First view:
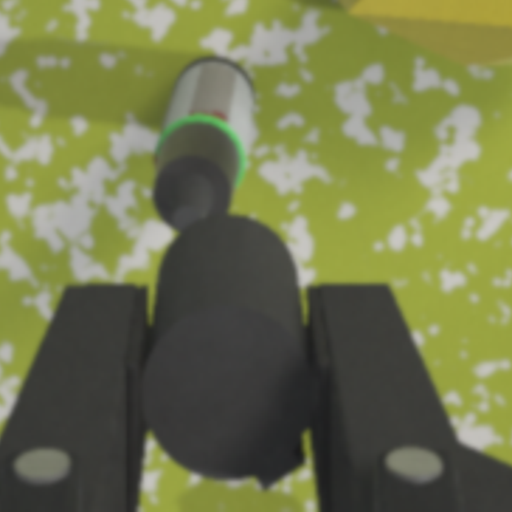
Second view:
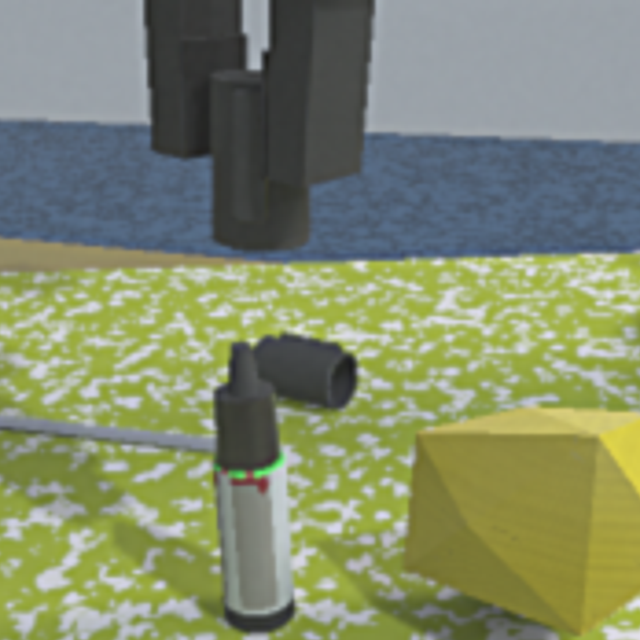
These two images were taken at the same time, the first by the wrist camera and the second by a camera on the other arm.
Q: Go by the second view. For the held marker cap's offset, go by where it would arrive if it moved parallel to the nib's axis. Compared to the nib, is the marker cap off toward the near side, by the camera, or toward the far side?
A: Toward the near side, 4.9 mm.
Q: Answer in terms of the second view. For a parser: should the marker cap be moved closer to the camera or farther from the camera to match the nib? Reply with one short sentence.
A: It should be moved farther from the camera.
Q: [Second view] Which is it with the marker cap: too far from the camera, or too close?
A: Too close to the camera, 4.9 mm.
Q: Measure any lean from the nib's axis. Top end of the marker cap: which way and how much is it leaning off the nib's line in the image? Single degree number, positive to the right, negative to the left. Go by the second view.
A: 4°
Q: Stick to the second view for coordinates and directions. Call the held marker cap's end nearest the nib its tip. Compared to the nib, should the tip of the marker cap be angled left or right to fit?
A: Right.
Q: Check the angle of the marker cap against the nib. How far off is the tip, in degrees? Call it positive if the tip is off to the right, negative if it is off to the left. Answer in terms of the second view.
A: -4°
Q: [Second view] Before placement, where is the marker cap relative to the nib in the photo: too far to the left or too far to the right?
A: It's too far to the right.
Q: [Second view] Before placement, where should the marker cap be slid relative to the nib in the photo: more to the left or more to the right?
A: It should be slid more to the left.
